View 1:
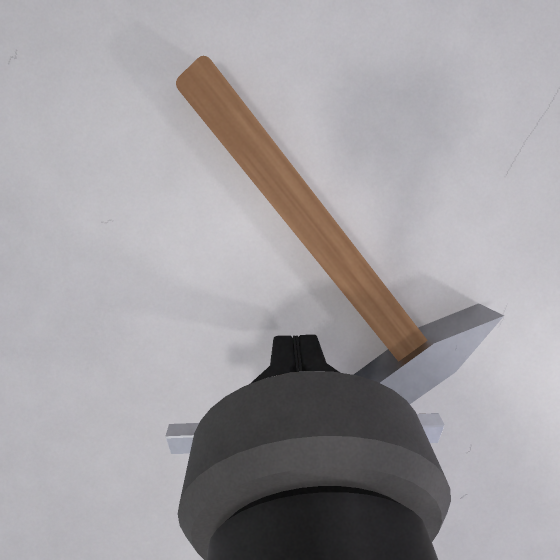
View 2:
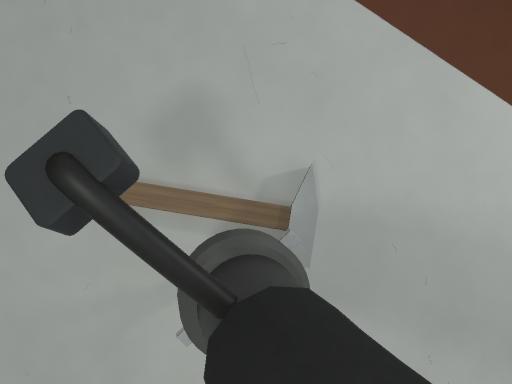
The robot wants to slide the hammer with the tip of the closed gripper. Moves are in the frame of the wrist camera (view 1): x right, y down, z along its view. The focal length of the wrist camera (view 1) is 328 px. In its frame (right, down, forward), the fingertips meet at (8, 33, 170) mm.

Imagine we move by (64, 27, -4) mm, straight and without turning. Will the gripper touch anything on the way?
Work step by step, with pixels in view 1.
Path of the gripper's tip: (295, 343) to (422, 398)
Height above the table: 12 mm to 24 mm
After 34 mm, a finger hits the hammer at (380, 382).
Answer: Yes
